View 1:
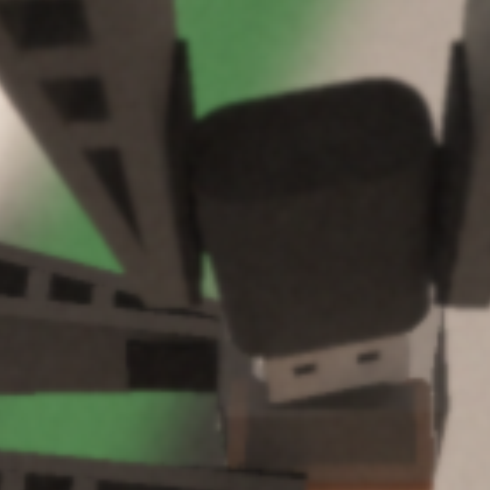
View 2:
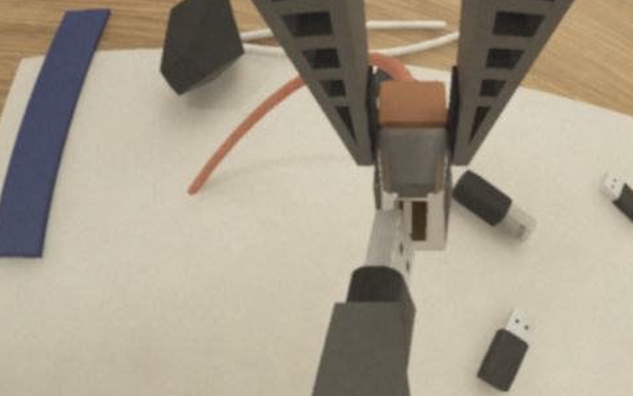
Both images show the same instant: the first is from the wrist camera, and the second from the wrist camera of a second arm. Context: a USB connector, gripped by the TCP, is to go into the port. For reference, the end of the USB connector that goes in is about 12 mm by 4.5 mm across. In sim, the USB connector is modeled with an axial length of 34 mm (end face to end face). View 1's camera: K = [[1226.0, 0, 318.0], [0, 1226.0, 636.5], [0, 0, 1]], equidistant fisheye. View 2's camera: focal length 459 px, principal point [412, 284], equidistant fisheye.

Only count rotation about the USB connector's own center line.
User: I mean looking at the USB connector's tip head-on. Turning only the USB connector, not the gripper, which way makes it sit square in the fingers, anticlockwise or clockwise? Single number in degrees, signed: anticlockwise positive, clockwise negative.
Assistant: 11
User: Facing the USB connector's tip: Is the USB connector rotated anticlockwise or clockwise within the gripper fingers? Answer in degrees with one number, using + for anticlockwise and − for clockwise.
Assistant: -11
